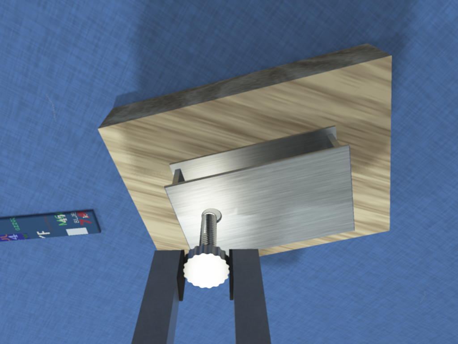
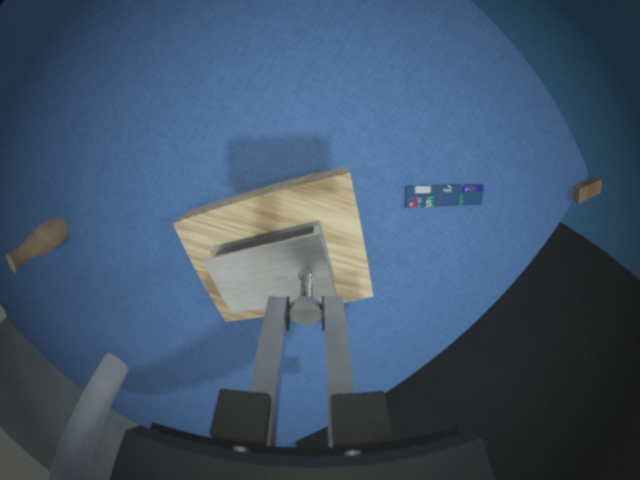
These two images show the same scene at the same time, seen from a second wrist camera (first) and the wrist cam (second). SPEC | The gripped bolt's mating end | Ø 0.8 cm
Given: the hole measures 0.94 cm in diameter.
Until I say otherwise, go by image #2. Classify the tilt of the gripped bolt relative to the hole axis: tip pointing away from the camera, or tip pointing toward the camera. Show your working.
If it were straight, the gripped bolt would be seen about 35° from end-on
It's seen about 37° from end-on
Its rear end leans 37 - 35 = 2° away from the camera, so its tip points toward the camera
Final answer: Toward
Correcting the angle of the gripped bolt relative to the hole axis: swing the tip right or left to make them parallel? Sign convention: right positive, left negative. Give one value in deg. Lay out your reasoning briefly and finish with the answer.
Tip at [307, 276]
30 mm back along its center line: [305, 307]
If it were straight, that would be at [305, 305]
The difference has a component of 0.8 px right
At about 1.69 px/mm, that's 0.8 / 1.69 = 0.5 mm
Its rear end leans asin(0.5 / 30) = 1° that way, so its tip points left
Final answer: 1
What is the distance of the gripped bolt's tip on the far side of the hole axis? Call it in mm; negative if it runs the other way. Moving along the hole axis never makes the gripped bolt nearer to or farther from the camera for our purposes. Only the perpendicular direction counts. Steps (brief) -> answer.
Image #2: tip at [307, 276], hole at [305, 275]
Image #1: tip at [209, 218], hole at [211, 216]
Let g be the gap along the axis, d the offset away from image #2's camera, and s the offset to the right in image #2
s ≈ 1.1 mm
In image #2 it looks 0.6 mm out along the axis: 0.57 g + 0.82 d = 0.6
In image #1 it looks 0.9 mm out along the axis: 0.63 g - 0.78 d - 0.04 s = 0.9
Solving: g = 1.3 mm, d = -0.2 mm
Final answer: -0.2
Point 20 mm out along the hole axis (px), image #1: [210, 244]
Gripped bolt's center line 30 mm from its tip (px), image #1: [206, 260]
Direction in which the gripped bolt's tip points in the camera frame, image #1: [-0.02, -0.49, 0.87]
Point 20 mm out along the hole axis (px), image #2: [304, 293]
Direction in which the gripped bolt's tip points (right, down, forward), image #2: [-0.02, -0.49, 0.87]
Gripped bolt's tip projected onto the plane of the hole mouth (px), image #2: [307, 275]
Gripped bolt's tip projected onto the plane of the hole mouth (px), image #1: [209, 216]
